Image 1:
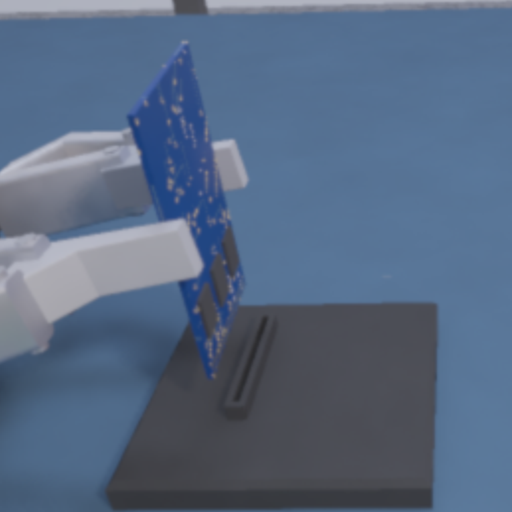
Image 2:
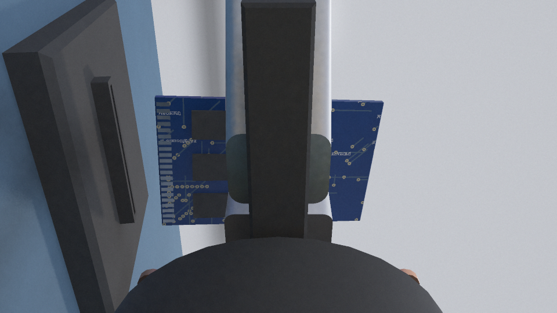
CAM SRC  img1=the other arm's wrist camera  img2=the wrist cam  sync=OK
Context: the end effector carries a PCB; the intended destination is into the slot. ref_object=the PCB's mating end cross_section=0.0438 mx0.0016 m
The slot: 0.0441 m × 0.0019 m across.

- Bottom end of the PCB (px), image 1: (228, 328)
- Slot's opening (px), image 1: (251, 355)
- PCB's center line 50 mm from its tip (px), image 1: (180, 151)
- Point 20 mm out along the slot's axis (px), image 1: (238, 293)
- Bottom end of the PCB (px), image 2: (158, 165)
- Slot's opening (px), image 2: (123, 154)
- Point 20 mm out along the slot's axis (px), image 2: (190, 150)
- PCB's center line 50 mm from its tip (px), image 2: (319, 164)
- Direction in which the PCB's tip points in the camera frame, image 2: [-0.99, 0.00, -0.16]
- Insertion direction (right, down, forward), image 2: [-0.99, 0.07, -0.14]
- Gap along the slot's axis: 10 mm
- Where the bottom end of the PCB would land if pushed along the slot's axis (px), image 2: (122, 167)
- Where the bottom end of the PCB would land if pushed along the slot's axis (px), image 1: (235, 360)
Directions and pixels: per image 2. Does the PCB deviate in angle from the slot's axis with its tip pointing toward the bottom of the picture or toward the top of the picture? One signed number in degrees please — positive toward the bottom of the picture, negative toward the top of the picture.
-4
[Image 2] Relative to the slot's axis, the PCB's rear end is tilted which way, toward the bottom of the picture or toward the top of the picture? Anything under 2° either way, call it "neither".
Down
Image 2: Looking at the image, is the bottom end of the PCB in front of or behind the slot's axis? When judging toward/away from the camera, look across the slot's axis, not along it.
In front
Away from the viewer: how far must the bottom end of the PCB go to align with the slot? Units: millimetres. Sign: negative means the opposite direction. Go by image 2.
3
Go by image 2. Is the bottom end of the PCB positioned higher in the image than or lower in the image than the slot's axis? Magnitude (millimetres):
Lower, 4 mm
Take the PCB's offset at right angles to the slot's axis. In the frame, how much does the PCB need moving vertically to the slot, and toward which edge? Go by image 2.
4 mm, toward the top edge
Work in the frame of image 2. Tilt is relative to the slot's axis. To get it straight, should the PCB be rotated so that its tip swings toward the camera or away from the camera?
Away from the camera
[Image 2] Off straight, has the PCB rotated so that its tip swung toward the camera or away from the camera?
Toward the camera
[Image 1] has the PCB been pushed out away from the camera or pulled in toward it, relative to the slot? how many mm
pulled in toward the camera, 1 mm
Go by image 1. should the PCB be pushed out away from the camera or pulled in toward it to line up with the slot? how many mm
pushed out away from the camera, 1 mm
